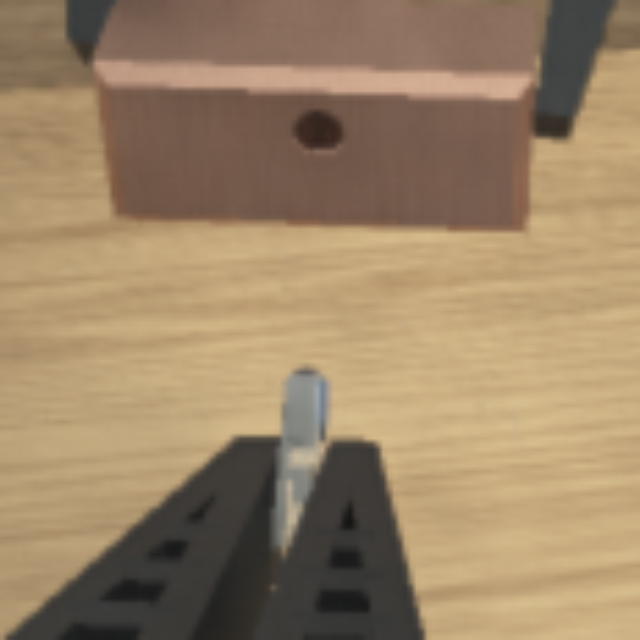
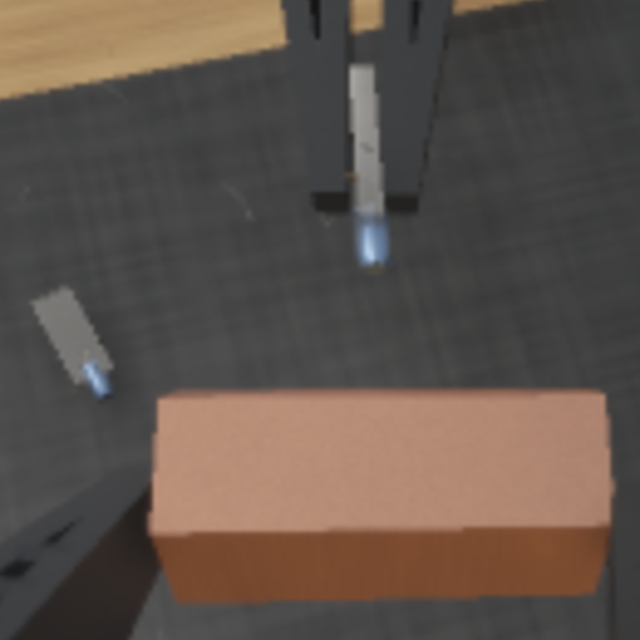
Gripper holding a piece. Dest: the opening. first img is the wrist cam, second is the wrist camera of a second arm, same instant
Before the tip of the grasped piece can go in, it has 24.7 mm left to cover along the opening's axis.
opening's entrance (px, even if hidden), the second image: (381, 411)
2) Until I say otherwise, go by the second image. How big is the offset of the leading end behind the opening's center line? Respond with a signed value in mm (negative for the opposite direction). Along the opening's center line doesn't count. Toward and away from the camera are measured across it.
11.5
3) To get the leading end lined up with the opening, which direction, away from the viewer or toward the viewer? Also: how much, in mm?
11.5 mm toward
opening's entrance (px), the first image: (318, 133)
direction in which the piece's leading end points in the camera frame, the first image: [-0.03, -0.67, 0.74]
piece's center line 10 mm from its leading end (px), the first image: (302, 450)
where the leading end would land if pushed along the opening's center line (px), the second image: (375, 459)
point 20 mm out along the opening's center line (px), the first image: (297, 250)
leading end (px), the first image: (307, 379)
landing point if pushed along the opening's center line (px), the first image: (331, 227)
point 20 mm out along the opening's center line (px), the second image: (380, 247)
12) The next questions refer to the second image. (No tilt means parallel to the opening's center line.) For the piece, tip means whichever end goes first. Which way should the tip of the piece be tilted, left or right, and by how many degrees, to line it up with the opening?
Left, 3 degrees
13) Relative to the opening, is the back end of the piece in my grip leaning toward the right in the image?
No
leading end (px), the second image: (374, 268)
